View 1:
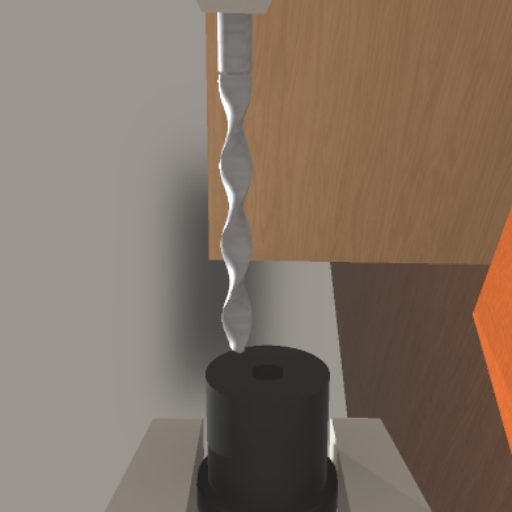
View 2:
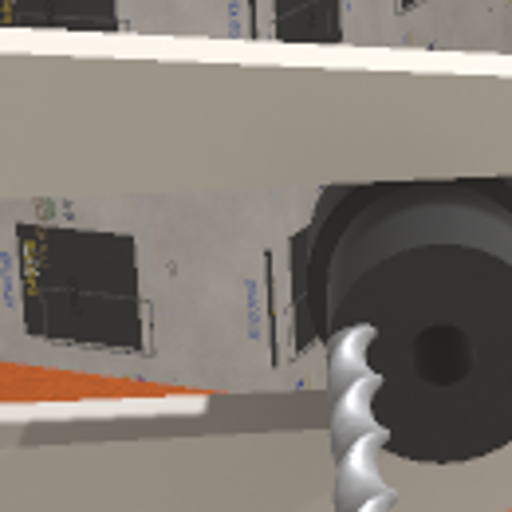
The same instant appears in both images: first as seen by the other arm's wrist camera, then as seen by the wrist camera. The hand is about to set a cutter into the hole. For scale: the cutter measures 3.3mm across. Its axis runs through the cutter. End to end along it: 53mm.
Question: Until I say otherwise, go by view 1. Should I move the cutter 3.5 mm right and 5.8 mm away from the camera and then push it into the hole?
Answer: Yes. It's already straight, so go ahead.

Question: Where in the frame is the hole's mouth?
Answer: (267, 372)

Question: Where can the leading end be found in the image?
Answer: (237, 346)

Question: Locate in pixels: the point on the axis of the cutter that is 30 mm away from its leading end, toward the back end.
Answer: (234, 64)

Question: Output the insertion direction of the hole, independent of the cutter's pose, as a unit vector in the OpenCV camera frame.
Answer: [0.00, 0.94, 0.33]

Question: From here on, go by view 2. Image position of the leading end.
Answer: (350, 339)

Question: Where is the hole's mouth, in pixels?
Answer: (442, 355)

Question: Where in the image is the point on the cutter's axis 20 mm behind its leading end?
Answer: (362, 467)

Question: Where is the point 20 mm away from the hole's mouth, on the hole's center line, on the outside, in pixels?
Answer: (457, 478)

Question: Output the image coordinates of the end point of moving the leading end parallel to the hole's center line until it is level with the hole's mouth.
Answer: (350, 306)

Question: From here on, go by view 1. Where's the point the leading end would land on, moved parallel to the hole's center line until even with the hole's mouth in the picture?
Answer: (237, 396)
